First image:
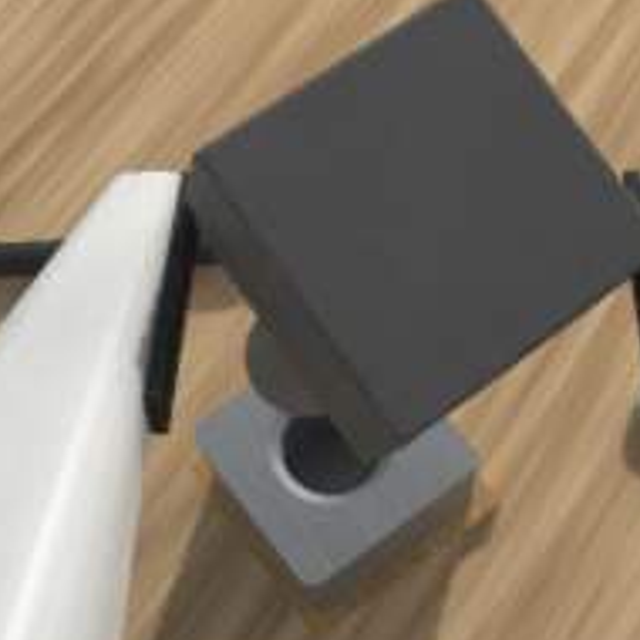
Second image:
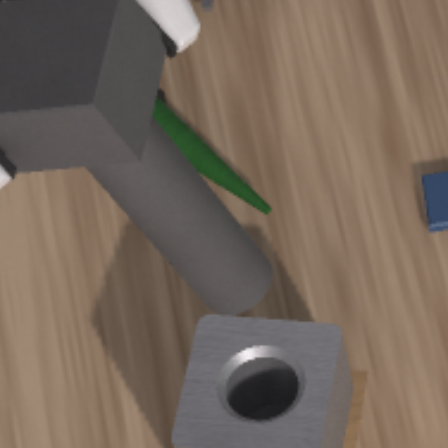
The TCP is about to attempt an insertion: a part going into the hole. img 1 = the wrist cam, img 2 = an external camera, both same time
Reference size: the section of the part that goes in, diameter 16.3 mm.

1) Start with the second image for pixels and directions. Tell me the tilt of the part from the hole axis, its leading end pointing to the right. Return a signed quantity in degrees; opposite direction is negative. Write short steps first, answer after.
Leading end at (237, 281)
50 mm back along its center line: (129, 153)
If it were straight, that would be at (199, 144)
The difference has a component of 70.2 px to the left
At about 5.21 px/mm, that's 70.2 / 5.21 = 13.5 mm
Its rear end leans asin(13.5 / 50) = 16° that way, so its leading end points to the right
Answer: 16
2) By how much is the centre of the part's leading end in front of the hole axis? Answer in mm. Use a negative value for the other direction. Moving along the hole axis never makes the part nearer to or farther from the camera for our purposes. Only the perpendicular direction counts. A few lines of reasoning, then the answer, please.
The second image: leading end at (237, 281), hole at (261, 384)
The first image: leading end at (304, 356), hole at (330, 443)
Let g be the gap along the axis, d the offset away from the second image's camera, and s the offset to the right in the second image
s ≈ 0.9 mm
In the second image it looks 22.4 mm out along the axis: 0.52 g + 0.85 d = 22.4
In the first image it looks 12.2 mm out along the axis: 0.28 g - 0.72 d + 0.64 s = 12.2
Solving: g = 42.5 mm, d = 0.4 mm
Answer: -0.4
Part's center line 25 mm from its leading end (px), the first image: (330, 326)
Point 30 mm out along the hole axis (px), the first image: (318, 385)
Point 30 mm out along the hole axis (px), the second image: (241, 315)
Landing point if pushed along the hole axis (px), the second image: (264, 381)
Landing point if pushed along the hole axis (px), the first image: (324, 443)
